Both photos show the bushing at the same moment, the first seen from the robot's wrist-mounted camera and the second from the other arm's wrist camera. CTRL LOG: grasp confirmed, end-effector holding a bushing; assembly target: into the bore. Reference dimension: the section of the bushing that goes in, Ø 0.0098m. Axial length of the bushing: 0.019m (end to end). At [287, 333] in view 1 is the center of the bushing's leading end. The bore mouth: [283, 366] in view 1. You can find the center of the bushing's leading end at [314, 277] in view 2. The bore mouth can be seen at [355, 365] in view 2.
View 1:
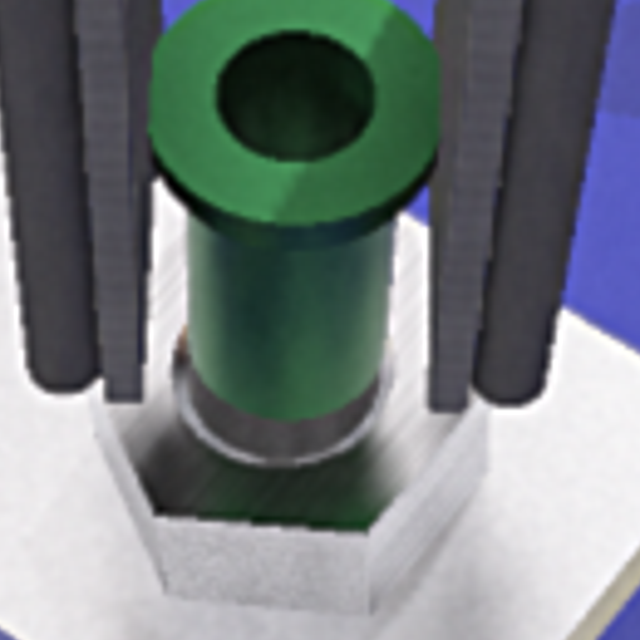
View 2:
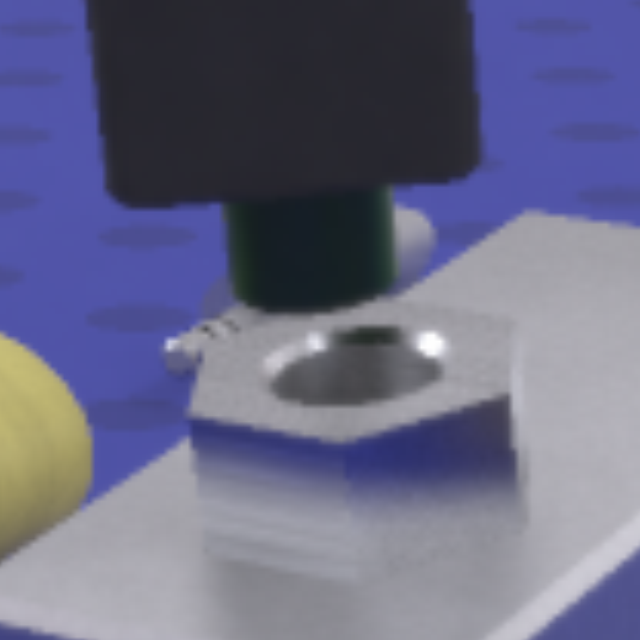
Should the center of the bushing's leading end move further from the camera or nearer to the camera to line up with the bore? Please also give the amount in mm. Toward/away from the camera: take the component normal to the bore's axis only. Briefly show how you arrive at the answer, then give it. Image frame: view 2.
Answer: View 2: tip at [314, 277], bore at [355, 365]
View 1: tip at [287, 333], bore at [283, 366]
Let g be the gap along the axis, d the offset away from view 2's camera, and s the offset to the right in view 2
s ≈ -1.8 mm
In view 2 it looks 5.3 mm out along the axis: 0.92 g + 0.39 d = 5.3
In view 1 it looks 0.4 mm across the axis (right is positive): -1.0 d + 0.08 s = 0.4
Solving: g = 6.0 mm, d = -0.5 mm
Answer: further, 0.5 mm
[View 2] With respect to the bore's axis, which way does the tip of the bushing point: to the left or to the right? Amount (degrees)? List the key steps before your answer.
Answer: Tip at [314, 277]
10 mm back along its center line: [299, 118]
If it were straight, that would be at [296, 114]
The difference has a component of 2.4 px to the right
At about 17.71 px/mm, that's 2.4 / 17.71 = 0.1 mm
Its back end leans asin(0.1 / 10) = 1° that way, so its tip points to the left
Answer: left, 1°
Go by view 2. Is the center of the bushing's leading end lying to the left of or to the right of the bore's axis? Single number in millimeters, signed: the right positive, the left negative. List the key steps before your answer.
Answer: Tip at [314, 277], bore at [355, 365]
Gap along the axis ≈ 6.0 mm
Pushed straight in, it lands at [325, 372]
Its miss has a component of 30.6 px to the left
Scale that way ≈ 17.27 px/mm
Offset = 30.6 / 17.27 = 1.8 mm
Answer: -1.8
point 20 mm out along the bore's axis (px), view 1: [263, 132]
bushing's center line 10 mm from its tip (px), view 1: [291, 214]
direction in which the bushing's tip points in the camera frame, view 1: [0.01, 0.40, 0.92]
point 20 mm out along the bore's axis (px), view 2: [320, 41]
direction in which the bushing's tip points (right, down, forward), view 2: [0.06, 0.92, 0.39]
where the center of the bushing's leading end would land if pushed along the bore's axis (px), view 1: [292, 396]
